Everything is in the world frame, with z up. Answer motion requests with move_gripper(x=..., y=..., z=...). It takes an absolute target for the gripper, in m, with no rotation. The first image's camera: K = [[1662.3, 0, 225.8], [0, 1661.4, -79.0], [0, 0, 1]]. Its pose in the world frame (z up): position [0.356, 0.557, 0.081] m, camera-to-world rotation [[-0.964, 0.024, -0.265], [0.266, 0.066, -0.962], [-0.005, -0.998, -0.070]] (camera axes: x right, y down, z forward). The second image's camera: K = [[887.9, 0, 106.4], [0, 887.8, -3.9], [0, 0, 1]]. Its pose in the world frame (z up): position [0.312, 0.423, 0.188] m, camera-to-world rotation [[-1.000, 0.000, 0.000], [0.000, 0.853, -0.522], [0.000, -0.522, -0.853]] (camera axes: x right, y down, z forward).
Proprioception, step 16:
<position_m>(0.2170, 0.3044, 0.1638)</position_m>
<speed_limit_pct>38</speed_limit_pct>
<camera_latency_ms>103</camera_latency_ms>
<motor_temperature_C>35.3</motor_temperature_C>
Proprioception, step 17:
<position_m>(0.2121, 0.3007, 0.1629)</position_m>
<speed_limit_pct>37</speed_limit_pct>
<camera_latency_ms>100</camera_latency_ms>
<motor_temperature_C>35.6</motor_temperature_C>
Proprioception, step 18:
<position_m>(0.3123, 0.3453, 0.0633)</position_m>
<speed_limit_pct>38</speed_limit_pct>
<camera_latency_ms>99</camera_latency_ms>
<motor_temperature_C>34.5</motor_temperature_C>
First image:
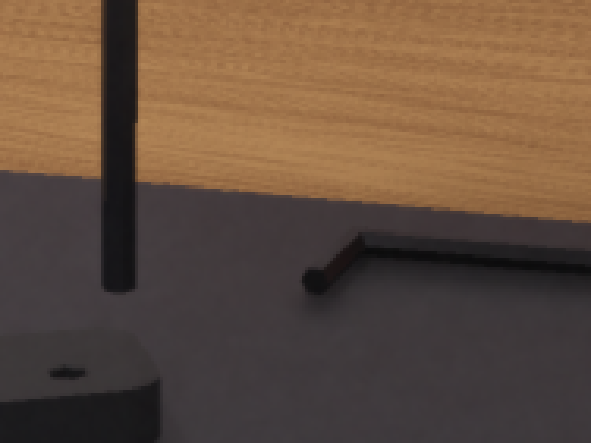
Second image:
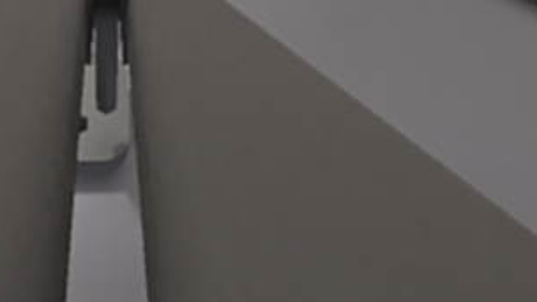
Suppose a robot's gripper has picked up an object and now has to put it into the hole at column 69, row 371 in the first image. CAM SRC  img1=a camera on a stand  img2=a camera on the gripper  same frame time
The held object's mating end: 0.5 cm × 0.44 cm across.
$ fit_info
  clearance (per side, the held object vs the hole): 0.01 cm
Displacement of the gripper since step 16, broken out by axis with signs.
(0.0953, 0.0409, -0.1005)
